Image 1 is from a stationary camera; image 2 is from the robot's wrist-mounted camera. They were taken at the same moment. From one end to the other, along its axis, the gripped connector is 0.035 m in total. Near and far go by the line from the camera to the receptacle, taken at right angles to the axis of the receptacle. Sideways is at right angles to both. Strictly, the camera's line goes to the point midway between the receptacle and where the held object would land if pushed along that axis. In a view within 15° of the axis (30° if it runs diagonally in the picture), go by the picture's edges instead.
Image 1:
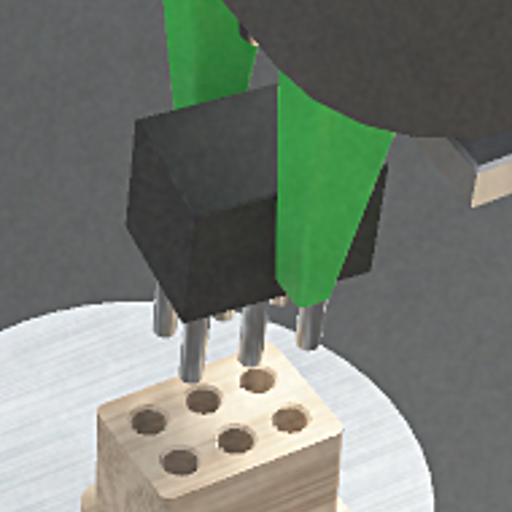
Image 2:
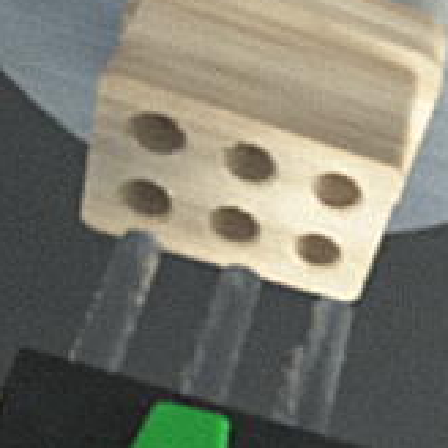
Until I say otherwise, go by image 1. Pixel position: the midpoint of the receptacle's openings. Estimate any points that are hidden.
(219, 418)

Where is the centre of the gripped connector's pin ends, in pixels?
(235, 335)

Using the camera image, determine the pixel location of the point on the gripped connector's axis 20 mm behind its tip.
(250, 225)

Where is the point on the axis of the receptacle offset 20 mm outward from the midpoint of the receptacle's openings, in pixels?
(224, 304)

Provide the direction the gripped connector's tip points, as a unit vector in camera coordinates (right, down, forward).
[-0.01, 0.73, 0.68]

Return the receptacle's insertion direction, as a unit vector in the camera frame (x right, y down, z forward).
[0.04, 0.79, 0.62]

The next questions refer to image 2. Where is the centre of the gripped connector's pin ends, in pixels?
(229, 303)

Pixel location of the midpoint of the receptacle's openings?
(240, 198)

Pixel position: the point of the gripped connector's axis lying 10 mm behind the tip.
(200, 395)

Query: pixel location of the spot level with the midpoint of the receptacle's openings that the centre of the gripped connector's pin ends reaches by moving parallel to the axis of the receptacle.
(261, 203)

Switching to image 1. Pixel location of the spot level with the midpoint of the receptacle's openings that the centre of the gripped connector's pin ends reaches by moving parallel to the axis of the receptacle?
(232, 413)

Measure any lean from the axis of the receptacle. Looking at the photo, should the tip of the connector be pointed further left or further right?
It should be pointed further right.

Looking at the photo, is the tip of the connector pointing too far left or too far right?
It's pointing too far left.

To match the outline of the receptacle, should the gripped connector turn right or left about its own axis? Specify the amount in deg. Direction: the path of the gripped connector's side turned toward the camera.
6° right

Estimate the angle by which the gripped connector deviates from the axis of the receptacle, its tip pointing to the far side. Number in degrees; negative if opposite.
+5

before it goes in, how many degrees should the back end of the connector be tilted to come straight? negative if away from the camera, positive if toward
-5°

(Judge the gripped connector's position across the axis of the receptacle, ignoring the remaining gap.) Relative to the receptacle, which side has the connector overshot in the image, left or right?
Right

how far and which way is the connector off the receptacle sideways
1.6 mm right

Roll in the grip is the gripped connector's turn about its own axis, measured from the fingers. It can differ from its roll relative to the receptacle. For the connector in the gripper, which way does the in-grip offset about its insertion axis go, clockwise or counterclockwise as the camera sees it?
clockwise

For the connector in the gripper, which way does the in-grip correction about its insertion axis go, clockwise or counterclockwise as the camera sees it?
counterclockwise

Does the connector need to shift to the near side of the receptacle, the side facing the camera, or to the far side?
near

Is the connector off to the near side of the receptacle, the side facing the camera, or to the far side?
far

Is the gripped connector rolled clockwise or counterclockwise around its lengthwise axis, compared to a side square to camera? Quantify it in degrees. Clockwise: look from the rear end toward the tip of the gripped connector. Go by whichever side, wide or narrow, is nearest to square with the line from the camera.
30° counterclockwise
